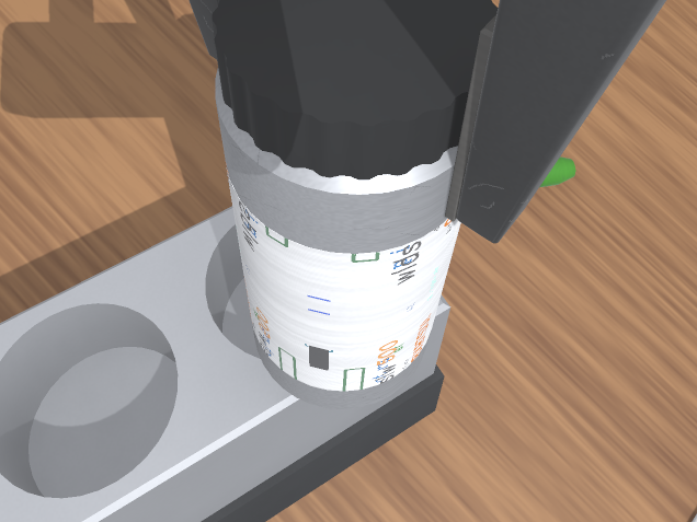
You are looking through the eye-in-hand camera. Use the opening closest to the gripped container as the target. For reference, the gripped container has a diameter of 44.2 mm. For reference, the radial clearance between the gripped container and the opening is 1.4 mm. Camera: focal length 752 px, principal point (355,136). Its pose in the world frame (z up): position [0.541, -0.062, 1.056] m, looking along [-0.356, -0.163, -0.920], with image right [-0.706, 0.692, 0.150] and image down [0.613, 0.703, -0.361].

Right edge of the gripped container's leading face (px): (418,316)

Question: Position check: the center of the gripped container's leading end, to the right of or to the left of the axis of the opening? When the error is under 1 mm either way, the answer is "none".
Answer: Right

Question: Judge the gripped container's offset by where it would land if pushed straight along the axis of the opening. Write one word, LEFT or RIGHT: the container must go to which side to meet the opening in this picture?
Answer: LEFT
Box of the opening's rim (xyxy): [205, 202, 379, 362]
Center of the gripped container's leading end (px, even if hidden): (341,324)

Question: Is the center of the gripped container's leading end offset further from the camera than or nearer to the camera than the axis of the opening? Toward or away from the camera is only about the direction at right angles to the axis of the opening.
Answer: Nearer

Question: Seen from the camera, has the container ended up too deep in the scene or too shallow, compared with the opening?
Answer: Too shallow
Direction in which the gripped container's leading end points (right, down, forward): [-0.04, 0.62, 0.78]

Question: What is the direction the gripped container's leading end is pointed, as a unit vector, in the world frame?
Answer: [0.13, 0.28, -0.95]

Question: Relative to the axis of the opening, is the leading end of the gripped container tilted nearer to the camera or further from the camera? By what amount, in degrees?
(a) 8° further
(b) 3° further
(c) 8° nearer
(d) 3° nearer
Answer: d

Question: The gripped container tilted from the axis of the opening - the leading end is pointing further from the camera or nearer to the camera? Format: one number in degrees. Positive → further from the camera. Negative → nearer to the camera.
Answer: -3
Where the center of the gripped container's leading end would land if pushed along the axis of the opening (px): (341,328)
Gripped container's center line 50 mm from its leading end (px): (347,219)
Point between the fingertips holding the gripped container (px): (355,130)
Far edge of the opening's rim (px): (286,202)

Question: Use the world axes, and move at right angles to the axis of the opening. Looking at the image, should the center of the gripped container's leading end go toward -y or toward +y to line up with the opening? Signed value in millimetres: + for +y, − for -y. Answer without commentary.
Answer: -18.7
